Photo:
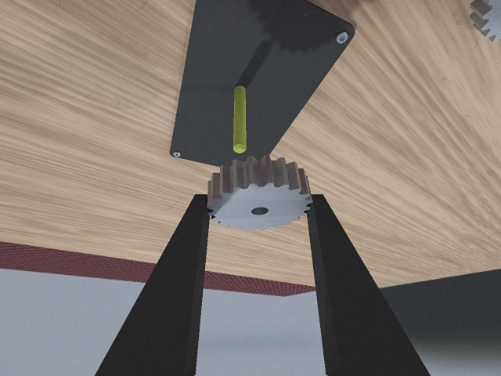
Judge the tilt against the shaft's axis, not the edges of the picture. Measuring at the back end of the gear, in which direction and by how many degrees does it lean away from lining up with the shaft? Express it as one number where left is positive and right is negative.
-2°

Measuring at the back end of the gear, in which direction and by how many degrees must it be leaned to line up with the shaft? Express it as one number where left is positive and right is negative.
+2°

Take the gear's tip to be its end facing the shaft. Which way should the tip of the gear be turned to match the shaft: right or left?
Right

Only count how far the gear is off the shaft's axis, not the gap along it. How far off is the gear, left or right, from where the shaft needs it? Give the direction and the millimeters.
8 mm right

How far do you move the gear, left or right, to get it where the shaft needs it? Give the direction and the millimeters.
8 mm left

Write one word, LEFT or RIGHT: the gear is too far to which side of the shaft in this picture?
RIGHT

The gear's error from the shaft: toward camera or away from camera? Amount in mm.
Toward camera, 4 mm.

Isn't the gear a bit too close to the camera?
Yes

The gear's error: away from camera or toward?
Toward the camera.
